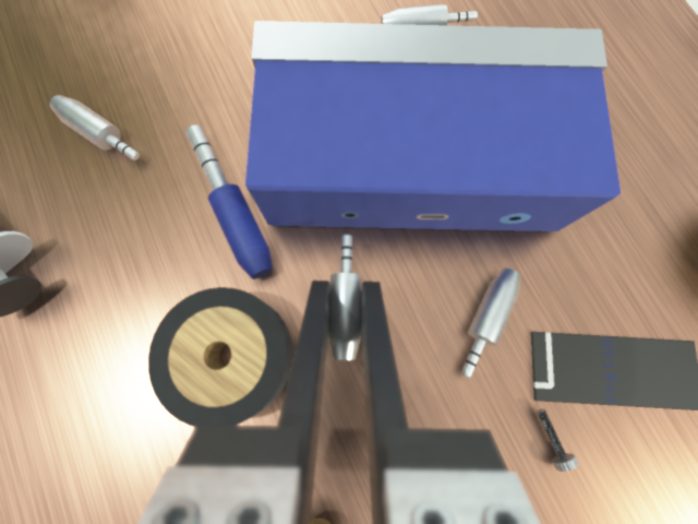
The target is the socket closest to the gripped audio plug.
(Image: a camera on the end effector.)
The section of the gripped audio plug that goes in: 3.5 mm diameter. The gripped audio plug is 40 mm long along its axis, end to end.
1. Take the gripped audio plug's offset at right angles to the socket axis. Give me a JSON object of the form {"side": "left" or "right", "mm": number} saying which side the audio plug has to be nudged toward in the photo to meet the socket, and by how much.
{"side": "right", "mm": 1}
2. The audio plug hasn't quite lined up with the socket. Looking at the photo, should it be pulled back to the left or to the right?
It should be pulled back to the right.
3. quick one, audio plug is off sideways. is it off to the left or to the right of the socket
to the left
